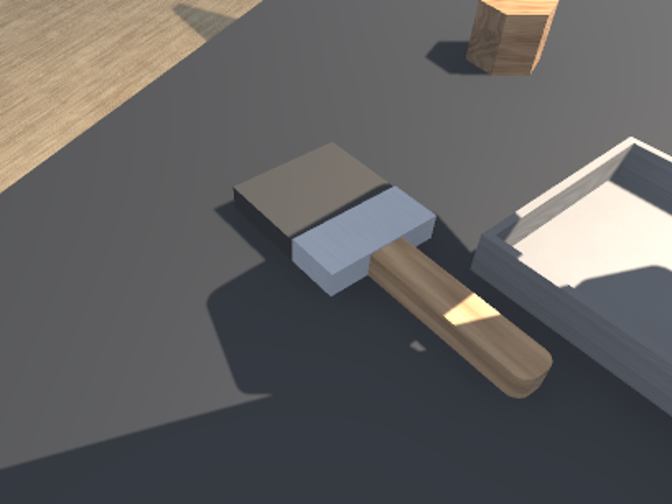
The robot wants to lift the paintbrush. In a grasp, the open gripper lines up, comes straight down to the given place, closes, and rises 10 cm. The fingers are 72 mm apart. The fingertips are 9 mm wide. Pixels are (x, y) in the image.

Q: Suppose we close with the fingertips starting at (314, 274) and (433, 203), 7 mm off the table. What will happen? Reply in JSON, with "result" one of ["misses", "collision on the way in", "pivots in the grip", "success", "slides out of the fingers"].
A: {"result": "success"}
